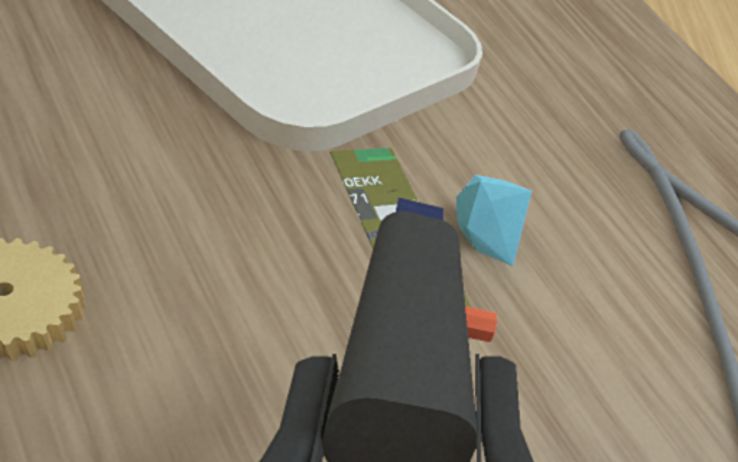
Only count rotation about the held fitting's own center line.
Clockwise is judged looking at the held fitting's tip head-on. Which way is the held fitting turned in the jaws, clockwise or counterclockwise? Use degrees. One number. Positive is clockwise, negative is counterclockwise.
-15.4
